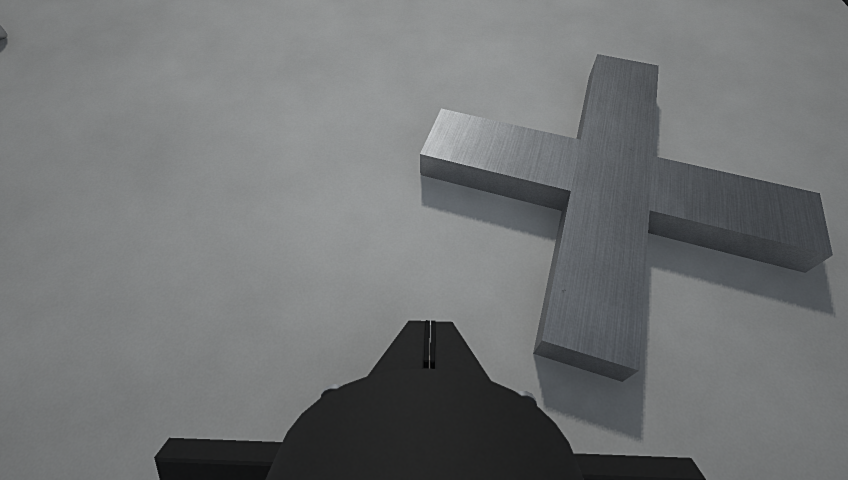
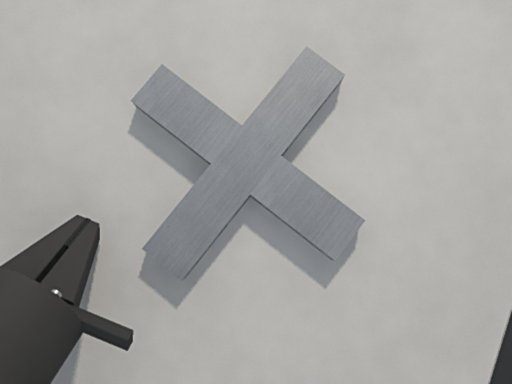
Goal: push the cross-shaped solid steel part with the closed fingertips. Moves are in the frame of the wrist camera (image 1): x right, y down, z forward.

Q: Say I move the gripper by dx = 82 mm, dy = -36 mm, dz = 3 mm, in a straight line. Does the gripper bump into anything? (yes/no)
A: yes

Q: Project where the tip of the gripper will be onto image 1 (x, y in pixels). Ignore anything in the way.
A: (682, 228)

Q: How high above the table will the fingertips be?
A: 25 mm
